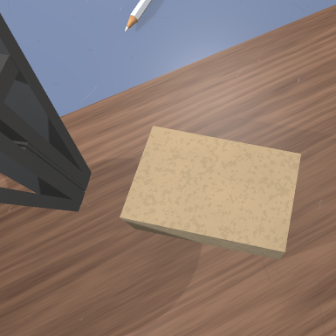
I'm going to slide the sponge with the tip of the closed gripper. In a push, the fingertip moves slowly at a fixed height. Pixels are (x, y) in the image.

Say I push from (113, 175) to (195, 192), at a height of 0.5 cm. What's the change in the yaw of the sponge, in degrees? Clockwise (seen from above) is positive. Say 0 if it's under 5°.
0

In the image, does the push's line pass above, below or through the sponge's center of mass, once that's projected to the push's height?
Through it

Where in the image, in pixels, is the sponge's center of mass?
(215, 192)

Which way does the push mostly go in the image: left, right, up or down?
right
